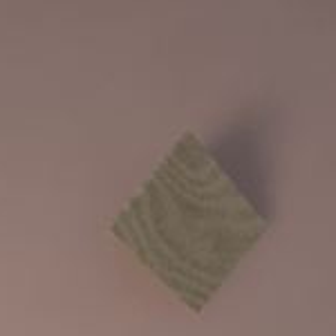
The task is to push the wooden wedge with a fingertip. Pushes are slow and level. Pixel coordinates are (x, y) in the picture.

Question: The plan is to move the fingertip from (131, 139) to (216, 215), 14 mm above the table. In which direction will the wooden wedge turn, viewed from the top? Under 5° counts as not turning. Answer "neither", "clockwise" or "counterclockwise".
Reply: clockwise
